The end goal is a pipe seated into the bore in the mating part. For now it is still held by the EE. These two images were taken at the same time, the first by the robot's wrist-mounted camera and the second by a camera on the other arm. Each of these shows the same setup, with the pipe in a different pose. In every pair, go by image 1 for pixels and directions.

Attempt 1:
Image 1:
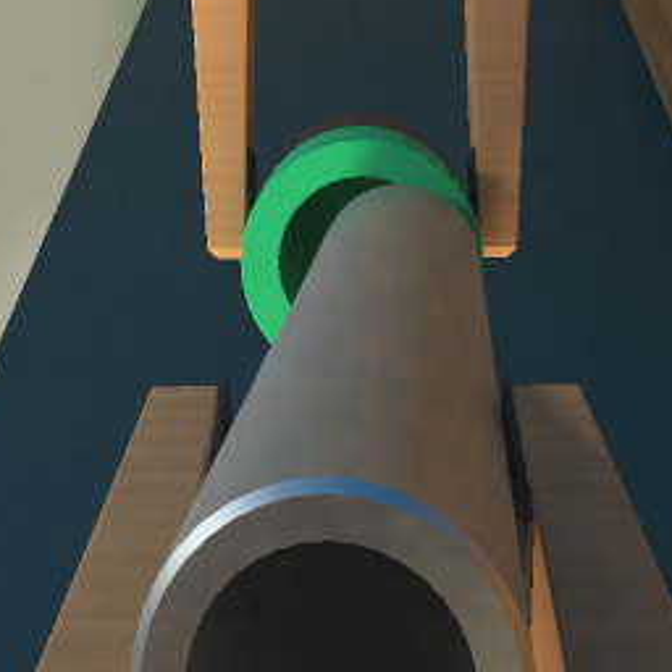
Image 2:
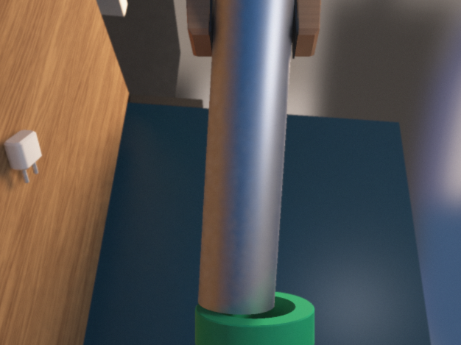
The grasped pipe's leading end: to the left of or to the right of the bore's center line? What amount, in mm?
6.2 mm right
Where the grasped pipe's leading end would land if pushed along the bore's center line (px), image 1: (400, 263)

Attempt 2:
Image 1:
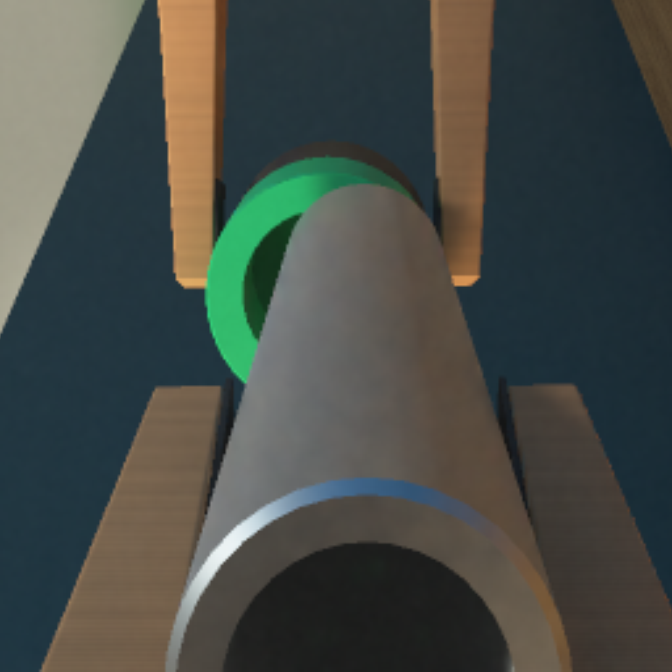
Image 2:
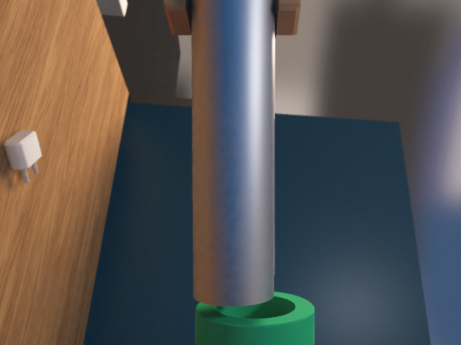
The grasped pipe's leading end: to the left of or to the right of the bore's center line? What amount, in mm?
6.6 mm right
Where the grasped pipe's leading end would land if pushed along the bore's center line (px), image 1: (364, 257)

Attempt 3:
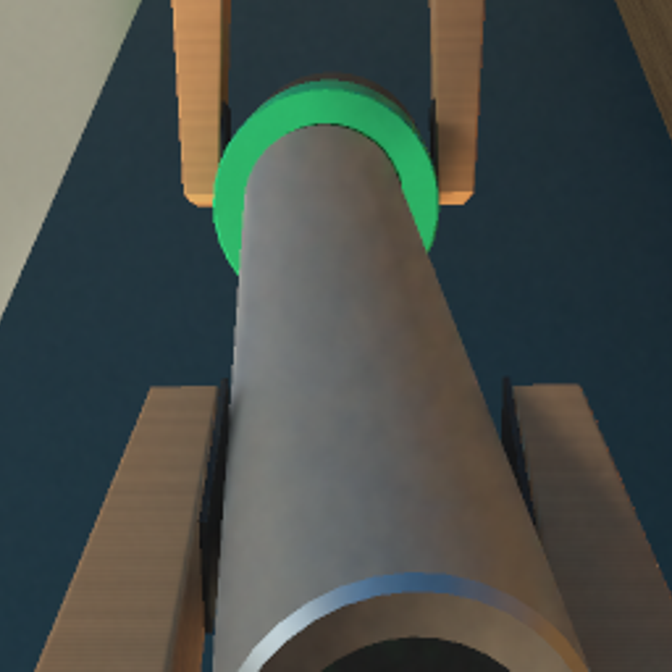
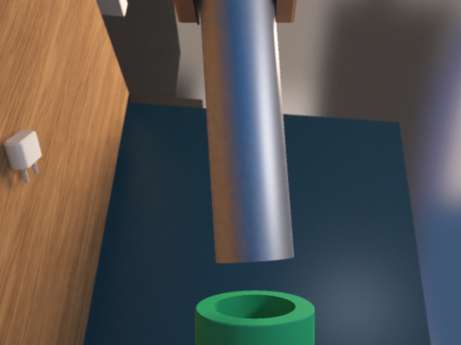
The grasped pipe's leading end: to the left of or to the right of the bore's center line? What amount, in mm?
0.1 mm left
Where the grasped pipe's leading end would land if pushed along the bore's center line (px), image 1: (325, 188)

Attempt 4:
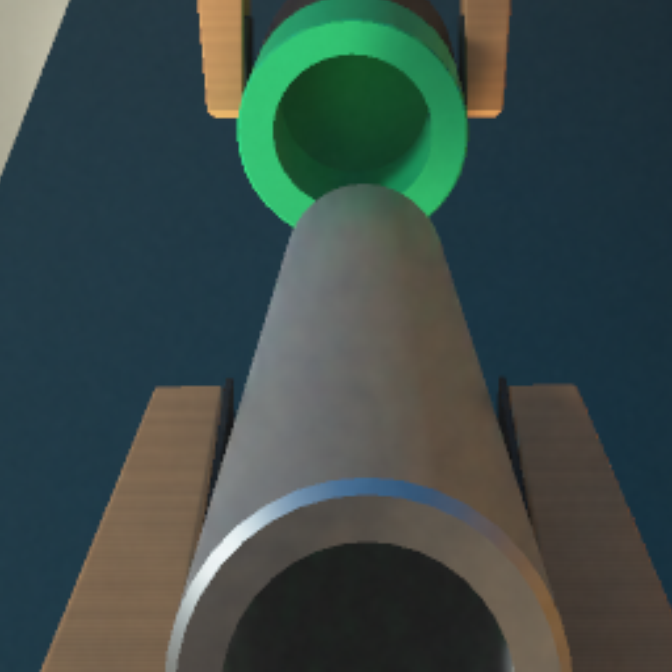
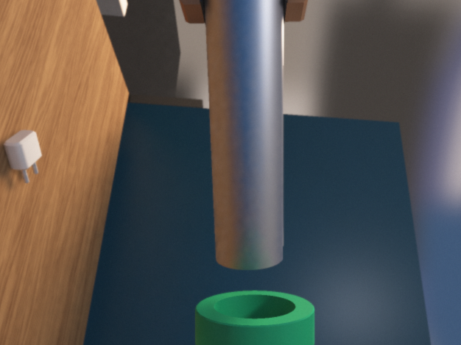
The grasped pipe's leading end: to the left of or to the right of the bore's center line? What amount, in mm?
3.1 mm right
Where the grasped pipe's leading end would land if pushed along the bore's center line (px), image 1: (365, 232)

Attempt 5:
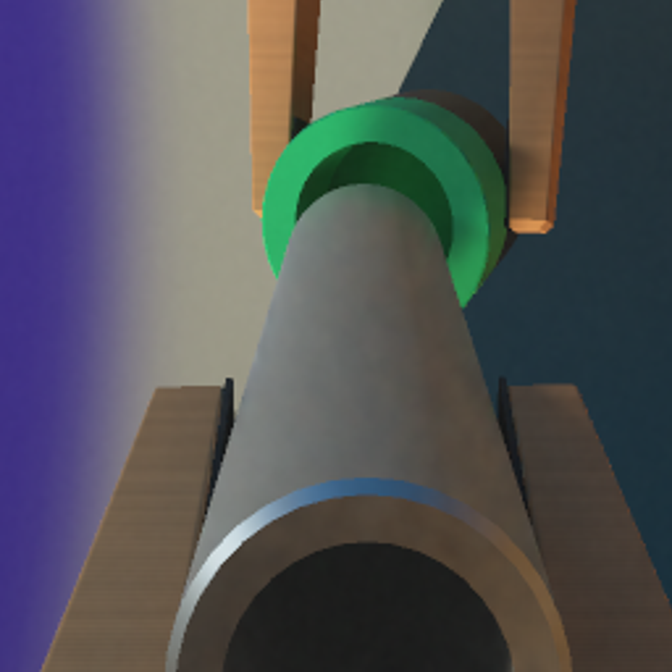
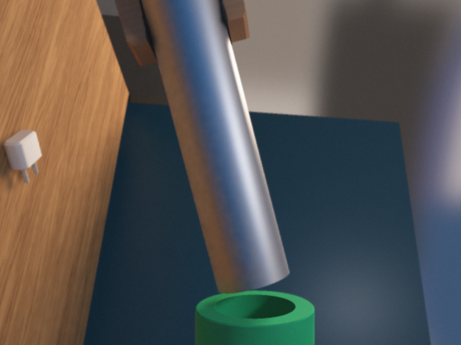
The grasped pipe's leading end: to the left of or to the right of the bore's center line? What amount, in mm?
0.4 mm right
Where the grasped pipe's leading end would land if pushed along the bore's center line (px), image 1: (375, 256)

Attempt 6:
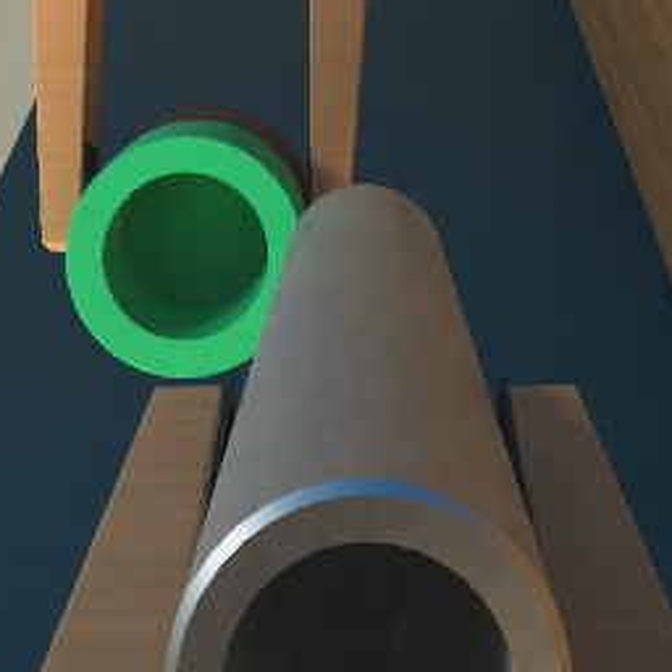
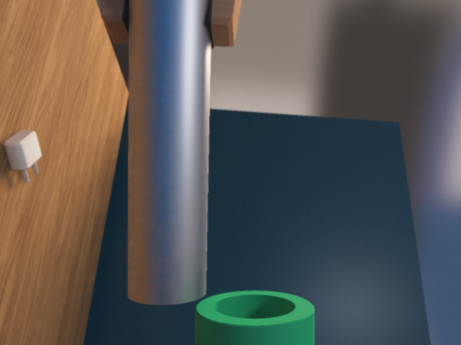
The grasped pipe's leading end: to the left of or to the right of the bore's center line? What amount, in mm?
29.5 mm right
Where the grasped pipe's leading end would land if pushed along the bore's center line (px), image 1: (363, 258)
